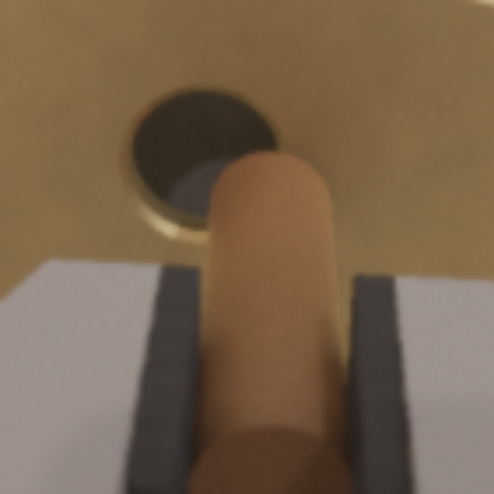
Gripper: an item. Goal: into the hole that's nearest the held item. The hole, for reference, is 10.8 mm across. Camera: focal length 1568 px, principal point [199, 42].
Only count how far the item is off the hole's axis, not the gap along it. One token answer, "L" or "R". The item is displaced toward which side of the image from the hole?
R
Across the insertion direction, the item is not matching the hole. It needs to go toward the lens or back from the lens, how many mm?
Toward the lens, 2.4 mm.
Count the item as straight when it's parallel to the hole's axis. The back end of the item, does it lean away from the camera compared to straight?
Yes
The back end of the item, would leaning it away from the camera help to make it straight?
No
